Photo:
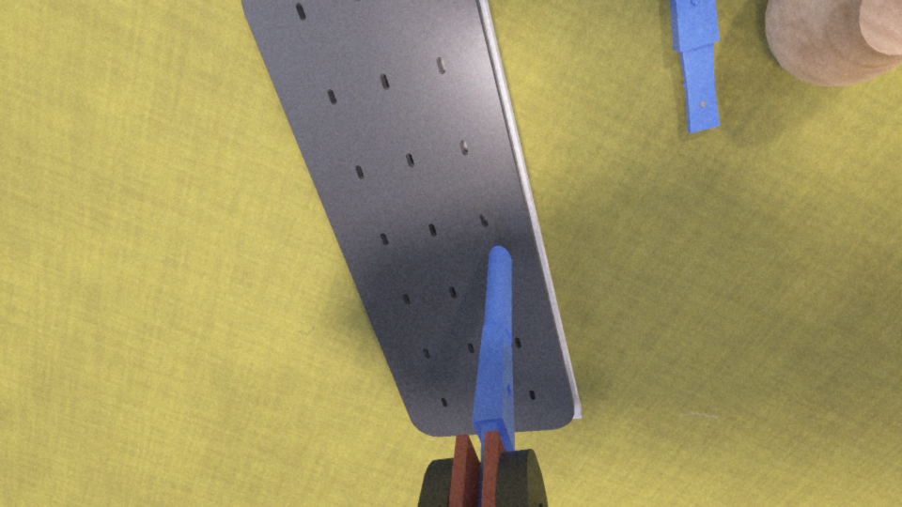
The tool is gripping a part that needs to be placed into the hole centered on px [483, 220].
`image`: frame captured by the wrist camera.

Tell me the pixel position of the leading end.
[500, 249]
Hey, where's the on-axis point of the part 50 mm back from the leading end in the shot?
[496, 377]
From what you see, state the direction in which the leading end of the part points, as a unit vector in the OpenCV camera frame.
[0.09, -0.53, 0.84]
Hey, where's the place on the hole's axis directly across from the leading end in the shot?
[483, 222]
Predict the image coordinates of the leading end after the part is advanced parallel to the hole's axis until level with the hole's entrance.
[501, 246]
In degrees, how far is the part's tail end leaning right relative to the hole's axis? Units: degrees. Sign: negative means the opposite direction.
7
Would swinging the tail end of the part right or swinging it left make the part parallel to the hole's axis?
Left
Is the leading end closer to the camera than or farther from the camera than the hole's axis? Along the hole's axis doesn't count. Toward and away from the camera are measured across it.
Farther
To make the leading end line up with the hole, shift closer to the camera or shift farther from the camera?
Closer
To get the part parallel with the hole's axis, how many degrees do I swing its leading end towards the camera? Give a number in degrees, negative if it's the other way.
-3
